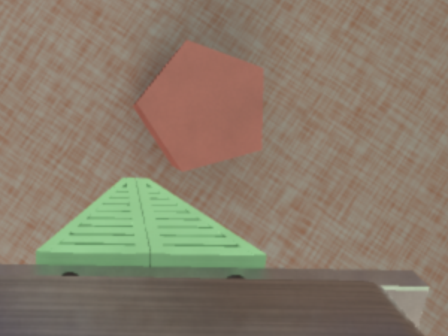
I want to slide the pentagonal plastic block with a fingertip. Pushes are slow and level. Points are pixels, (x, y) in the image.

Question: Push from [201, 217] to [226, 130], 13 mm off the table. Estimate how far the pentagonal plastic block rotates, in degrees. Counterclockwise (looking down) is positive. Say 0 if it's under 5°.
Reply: 16
